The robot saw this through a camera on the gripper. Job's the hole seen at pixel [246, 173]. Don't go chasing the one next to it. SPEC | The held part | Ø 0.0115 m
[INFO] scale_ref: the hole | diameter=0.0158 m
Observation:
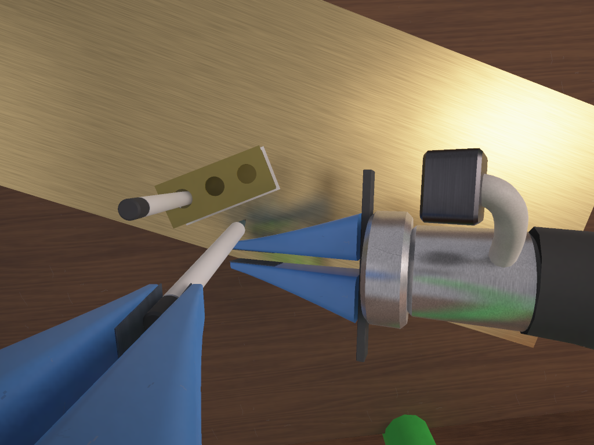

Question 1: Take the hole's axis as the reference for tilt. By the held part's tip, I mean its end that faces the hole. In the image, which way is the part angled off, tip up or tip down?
Tip up

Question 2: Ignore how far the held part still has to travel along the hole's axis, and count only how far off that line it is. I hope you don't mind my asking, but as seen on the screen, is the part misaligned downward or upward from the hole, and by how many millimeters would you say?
Downward, 35.9 mm

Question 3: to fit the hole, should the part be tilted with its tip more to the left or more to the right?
left

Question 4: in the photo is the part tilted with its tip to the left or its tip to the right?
right
